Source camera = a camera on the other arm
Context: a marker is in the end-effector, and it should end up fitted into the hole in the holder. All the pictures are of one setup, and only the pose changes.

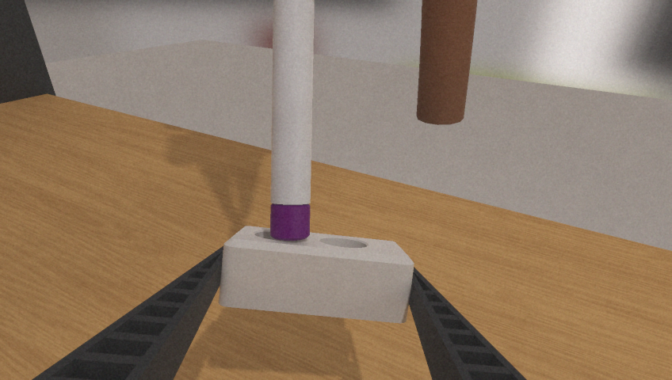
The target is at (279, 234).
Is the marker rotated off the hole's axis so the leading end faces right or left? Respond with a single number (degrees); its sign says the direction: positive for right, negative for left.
5
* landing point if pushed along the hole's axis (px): (289, 239)

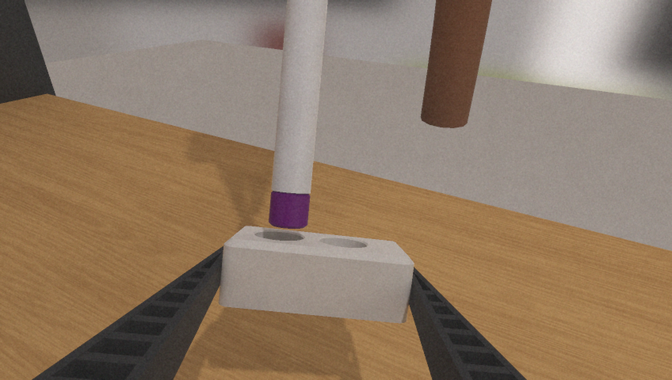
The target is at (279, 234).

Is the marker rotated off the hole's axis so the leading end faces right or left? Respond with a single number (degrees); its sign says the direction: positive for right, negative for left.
1
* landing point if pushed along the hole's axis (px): (286, 238)

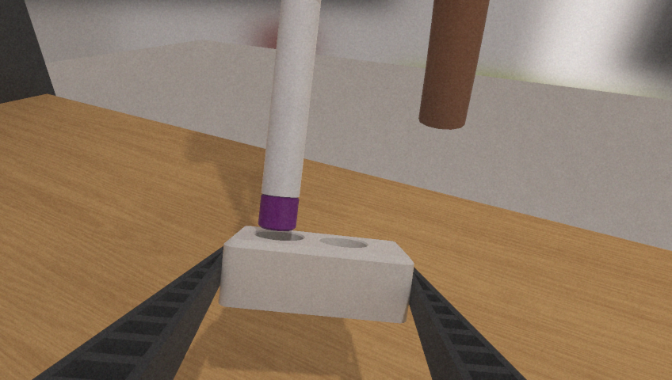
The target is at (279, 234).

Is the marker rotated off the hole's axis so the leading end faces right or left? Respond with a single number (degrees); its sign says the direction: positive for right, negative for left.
0
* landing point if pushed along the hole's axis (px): (276, 234)

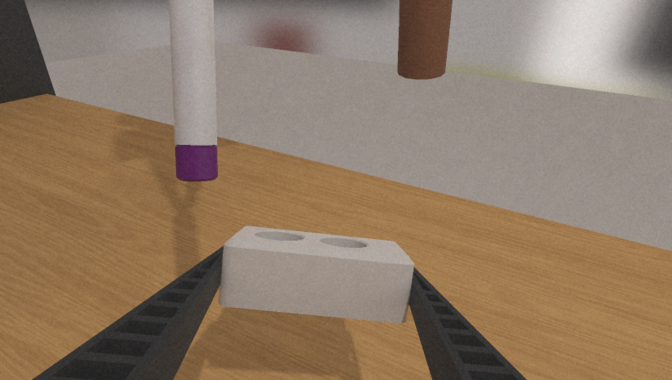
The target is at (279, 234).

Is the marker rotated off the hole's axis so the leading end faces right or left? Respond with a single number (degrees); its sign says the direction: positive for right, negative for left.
6
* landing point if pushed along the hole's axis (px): (193, 227)

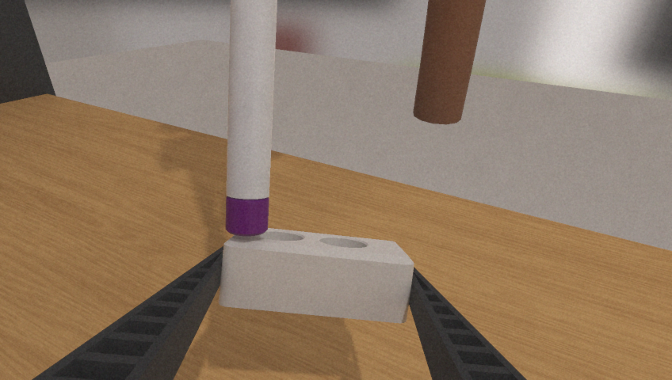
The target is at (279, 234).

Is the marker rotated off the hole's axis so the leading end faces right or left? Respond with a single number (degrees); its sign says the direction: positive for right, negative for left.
3
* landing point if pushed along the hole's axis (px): (246, 238)
